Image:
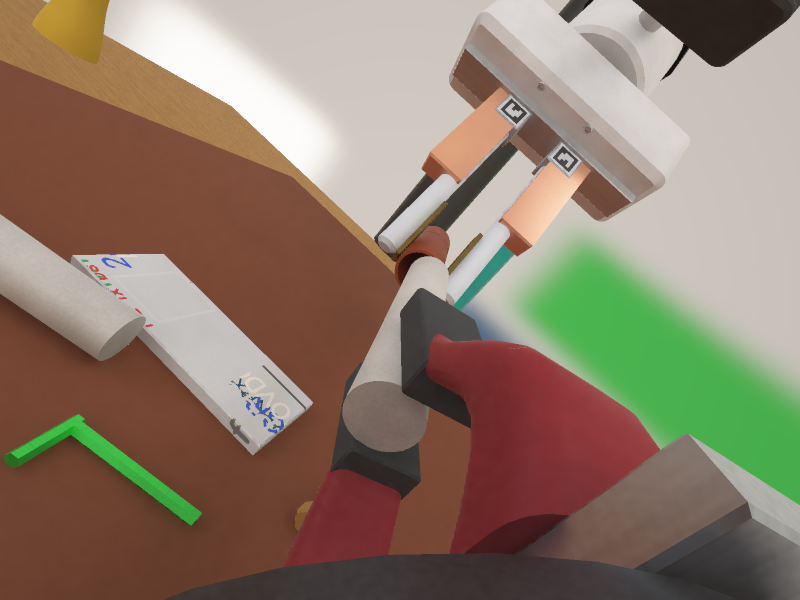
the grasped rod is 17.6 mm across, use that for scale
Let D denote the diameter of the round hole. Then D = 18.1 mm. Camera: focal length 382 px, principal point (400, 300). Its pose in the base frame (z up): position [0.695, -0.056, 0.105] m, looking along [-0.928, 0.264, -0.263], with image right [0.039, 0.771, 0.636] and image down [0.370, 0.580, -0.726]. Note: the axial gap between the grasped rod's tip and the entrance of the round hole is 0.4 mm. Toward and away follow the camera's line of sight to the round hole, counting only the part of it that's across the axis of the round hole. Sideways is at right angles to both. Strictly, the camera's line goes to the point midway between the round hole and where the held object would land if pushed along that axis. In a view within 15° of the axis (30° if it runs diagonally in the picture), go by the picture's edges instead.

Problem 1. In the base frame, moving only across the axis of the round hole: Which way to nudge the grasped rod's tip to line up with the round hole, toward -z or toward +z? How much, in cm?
-z, 0.20 cm
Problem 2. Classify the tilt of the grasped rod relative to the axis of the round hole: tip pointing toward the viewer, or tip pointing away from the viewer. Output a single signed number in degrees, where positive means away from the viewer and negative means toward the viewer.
-1
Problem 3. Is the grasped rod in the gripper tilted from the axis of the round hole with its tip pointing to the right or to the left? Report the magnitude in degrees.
left, 1°
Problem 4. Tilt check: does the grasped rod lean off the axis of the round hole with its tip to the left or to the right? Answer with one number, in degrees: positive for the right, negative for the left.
-1
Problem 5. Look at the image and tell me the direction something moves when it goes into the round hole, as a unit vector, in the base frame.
[-0.98, 0.19, 0.12]
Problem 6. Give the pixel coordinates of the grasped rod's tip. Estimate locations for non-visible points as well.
(428, 276)
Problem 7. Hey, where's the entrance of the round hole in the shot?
(417, 272)
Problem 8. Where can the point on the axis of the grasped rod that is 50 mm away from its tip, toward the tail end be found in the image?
(413, 324)
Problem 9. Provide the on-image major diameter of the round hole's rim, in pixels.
42 px
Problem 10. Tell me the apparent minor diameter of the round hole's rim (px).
39 px
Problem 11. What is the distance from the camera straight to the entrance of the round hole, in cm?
16.7 cm
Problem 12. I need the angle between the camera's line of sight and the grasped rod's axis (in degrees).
18°
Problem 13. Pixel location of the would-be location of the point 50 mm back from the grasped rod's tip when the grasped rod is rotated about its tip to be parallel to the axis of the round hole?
(410, 321)
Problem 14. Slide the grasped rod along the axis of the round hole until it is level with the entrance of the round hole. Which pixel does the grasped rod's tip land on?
(428, 275)
